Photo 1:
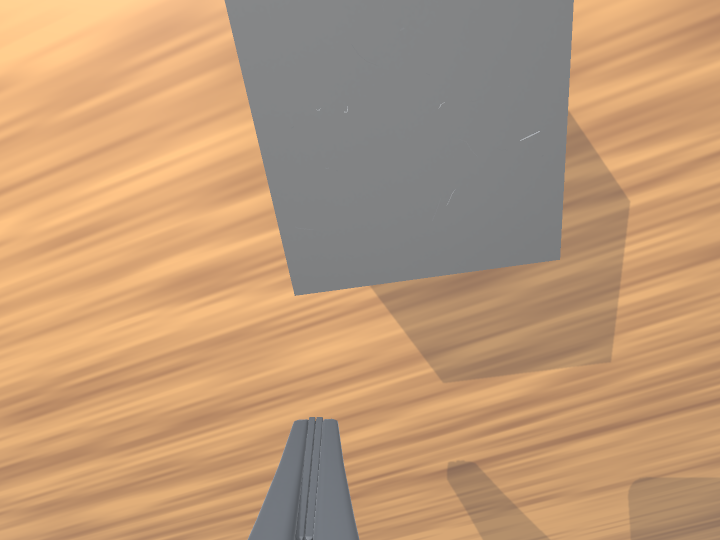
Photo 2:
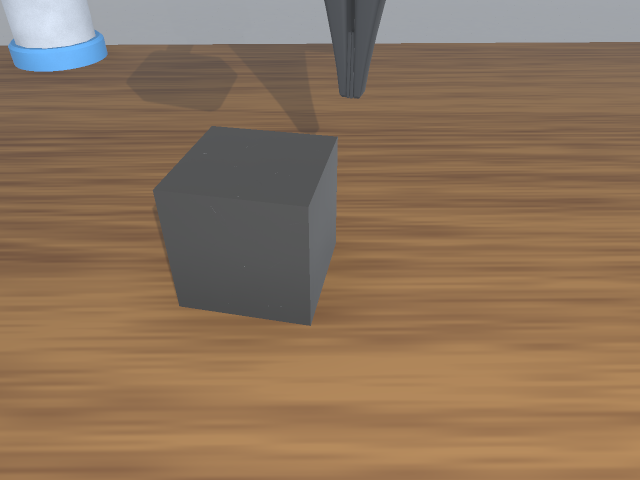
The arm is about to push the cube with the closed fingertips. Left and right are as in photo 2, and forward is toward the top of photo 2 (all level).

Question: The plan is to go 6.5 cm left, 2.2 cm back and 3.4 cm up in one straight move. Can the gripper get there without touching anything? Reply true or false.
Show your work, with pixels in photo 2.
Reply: Path of the gripper's tip: (352, 95) to (205, 36)
Height above the table: 6.7 cm to 10.1 cm
Nothing is in the way.
Answer: true
